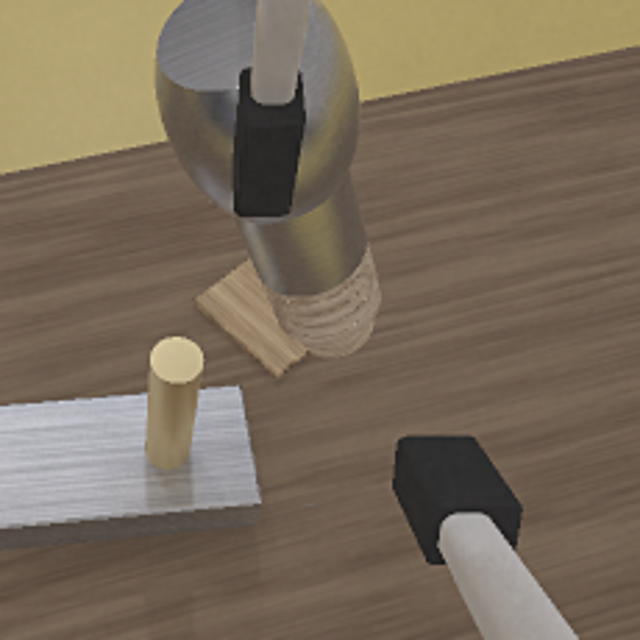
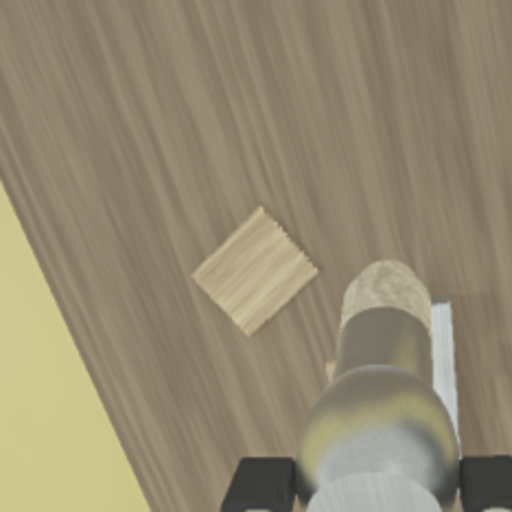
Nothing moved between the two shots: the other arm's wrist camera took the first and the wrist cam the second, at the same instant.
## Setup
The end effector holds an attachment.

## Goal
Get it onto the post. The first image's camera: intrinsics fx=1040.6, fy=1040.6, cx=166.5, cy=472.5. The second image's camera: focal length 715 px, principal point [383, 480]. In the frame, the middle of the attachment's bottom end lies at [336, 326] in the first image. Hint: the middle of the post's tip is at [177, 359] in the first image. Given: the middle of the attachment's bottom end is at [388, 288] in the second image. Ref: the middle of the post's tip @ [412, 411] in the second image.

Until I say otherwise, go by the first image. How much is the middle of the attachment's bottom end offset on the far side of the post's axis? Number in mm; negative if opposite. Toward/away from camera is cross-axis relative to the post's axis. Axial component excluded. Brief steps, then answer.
The first image: leading end at [336, 326], post at [177, 359]
The second image: leading end at [388, 288], post at [412, 411]
Let g be the gap along the axis, d the offset away from the first image's camera, and s the offset to the right in the first image
s ≈ 29.9 mm
In the first image it looks 10.2 mm out along the axis: 0.52 g + 0.85 d - 0.12 s = 10.2
In the second image it looks -1.0 mm across the axis (right is positive): -0.91 d + 0.41 s = -1.0
Solving: g = 2.7 mm, d = 14.6 mm
Final answer: 14.6

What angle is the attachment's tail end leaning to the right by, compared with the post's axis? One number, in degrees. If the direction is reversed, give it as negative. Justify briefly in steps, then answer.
Leading end at [336, 326]
50 mm back along its center line: [277, 157]
If it were straight, that would be at [395, 155]
The difference has a component of 114.0 px to the left
At about 6.17 px/mm, that's 114.0 / 6.17 = 18.5 mm
Its tail end leans asin(18.5 / 50) = 22° that way, so its leading end points to the right
Final answer: -22
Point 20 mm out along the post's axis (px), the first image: [183, 303]
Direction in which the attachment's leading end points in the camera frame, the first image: [0.33, 0.44, 0.84]
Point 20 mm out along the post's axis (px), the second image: [416, 437]
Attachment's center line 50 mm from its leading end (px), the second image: [380, 420]
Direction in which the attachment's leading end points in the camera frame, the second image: [0.03, -0.70, 0.71]
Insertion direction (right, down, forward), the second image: [-0.01, -0.39, 0.92]
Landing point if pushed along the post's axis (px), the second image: [387, 287]
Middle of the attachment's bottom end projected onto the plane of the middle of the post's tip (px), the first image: [333, 333]

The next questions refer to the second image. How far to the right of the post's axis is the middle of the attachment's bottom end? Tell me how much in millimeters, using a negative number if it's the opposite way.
-6.5

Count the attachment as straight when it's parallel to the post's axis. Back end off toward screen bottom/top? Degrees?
Toward screen bottom, 22°

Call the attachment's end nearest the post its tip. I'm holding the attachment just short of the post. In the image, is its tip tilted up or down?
Up
